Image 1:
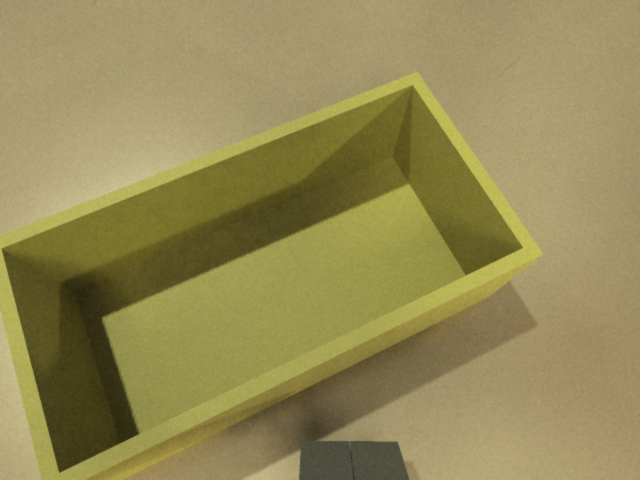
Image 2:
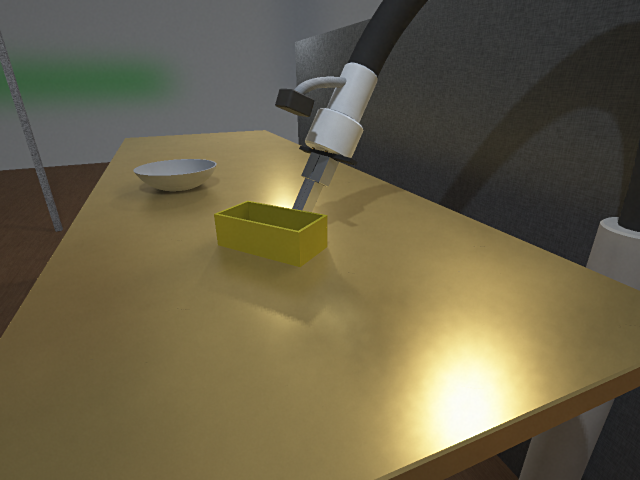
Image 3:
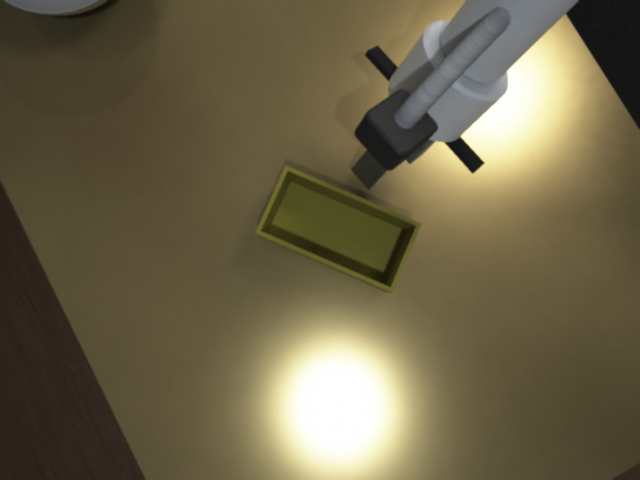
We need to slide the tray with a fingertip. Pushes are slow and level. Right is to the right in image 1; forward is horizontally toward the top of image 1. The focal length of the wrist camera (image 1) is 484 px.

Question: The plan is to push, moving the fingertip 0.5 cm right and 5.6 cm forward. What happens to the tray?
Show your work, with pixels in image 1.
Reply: The push goes from (348, 468) to (361, 280).
In image 1, it goes mostly up.
The center of mass is at (272, 278).
The push's line passes right of the center of mass.
Pushing up, right of the center of mass, turns it counterclockwise.
Answer: It slides, and turns counterclockwise by about 25° (seen from above).

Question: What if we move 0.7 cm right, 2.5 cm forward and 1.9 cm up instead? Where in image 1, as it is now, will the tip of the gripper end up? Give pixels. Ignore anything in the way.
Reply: (375, 370)
